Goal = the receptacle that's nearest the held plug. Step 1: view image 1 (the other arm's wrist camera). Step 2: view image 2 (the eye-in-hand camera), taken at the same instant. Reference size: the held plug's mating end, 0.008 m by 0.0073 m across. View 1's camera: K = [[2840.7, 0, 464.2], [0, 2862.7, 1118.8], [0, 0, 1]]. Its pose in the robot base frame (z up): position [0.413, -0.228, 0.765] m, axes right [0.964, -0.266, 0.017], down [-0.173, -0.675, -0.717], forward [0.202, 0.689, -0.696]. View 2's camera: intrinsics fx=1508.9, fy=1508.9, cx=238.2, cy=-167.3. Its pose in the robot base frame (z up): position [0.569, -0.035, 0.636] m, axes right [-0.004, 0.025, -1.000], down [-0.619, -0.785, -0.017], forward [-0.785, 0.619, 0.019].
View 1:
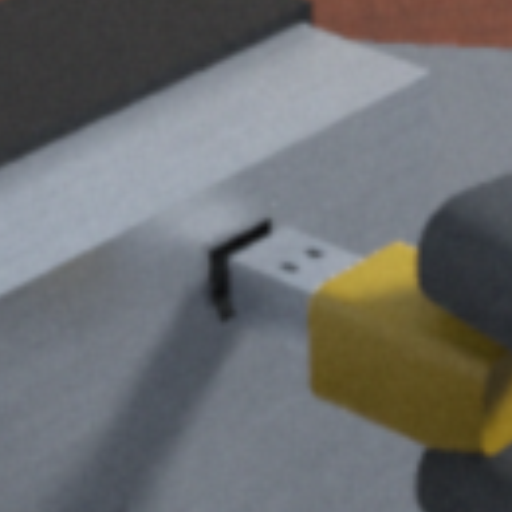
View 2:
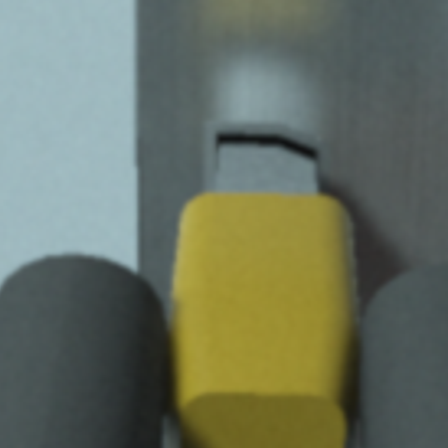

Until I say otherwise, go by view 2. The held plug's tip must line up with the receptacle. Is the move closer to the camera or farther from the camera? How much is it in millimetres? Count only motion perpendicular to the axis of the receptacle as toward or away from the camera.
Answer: 0 mm

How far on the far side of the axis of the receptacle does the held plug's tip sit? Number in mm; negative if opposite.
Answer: 0

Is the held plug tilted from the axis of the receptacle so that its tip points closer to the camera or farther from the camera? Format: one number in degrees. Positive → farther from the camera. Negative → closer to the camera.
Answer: 0.0

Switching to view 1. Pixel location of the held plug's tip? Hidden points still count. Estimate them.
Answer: (257, 277)

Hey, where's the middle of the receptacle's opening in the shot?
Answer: (240, 272)

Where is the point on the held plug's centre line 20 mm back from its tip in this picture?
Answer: (421, 347)

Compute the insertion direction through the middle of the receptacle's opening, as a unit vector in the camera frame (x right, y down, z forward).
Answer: [-0.78, -0.45, 0.44]

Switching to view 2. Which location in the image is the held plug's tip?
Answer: (266, 192)

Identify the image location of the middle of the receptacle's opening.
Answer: (266, 183)

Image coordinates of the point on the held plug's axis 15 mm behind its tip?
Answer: (264, 306)

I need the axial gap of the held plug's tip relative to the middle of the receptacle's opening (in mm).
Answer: 2

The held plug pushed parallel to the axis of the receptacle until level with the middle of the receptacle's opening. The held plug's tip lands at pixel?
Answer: (266, 180)

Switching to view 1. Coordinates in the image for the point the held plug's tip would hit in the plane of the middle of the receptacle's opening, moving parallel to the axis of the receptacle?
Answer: (243, 271)
